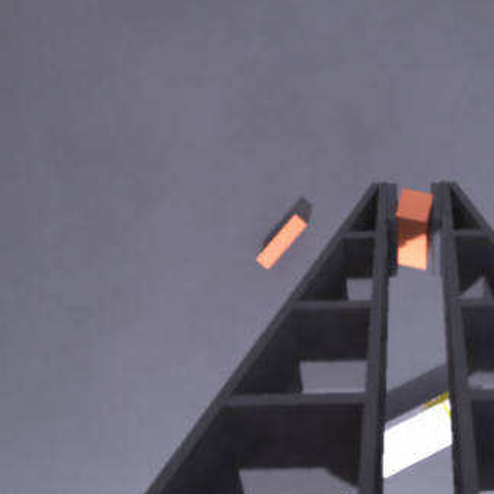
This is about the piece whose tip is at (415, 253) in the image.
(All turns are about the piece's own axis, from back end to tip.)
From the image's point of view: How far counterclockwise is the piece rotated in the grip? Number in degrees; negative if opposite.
-14
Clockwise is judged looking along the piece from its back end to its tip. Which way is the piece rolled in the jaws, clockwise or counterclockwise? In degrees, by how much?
14° clockwise
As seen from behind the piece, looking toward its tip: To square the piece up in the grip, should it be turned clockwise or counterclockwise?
counterclockwise
